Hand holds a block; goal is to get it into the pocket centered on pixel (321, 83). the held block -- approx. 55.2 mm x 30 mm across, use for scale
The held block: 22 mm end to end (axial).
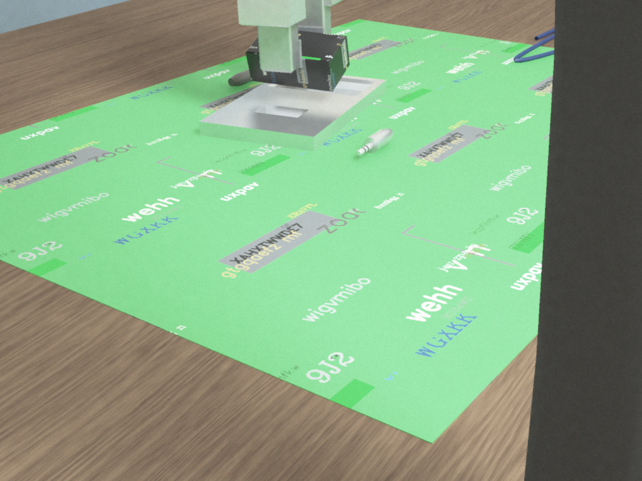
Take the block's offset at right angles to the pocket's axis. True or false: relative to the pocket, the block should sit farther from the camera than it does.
True

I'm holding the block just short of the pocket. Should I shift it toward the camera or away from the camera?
I should shift it away from the camera.

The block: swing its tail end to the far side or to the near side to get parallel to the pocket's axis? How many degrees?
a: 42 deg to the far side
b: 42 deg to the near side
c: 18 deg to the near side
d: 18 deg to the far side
d

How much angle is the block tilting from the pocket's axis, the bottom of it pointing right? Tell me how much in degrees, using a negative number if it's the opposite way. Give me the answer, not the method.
6

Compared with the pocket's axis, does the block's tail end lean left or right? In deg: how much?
6 deg left
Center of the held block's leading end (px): (300, 73)
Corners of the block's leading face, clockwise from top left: (271, 56), (348, 66), (332, 91), (252, 81)
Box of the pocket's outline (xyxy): [271, 72, 371, 95]
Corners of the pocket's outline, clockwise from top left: (271, 85), (292, 72), (371, 81), (353, 95)
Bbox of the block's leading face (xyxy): [252, 56, 348, 91]
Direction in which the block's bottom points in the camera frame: [0.11, 0.72, 0.69]
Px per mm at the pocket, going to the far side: 0.4
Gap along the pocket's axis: 13 mm
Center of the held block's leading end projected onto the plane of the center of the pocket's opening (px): (301, 93)
